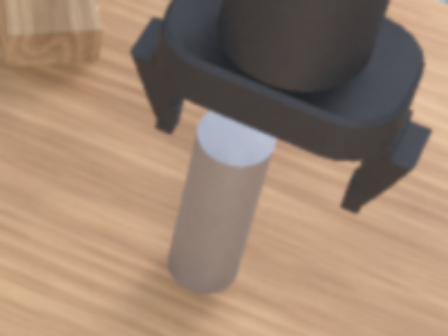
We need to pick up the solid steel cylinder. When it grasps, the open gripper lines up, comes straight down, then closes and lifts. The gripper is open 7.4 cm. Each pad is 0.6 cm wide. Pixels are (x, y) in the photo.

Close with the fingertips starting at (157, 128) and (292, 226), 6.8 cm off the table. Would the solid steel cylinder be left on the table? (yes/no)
no
